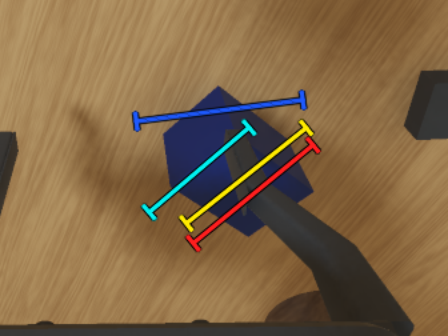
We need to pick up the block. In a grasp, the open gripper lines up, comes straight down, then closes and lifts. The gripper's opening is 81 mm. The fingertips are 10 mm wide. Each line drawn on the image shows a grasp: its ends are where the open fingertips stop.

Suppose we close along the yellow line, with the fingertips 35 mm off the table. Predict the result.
It's held firmly, and lifts cleanly.
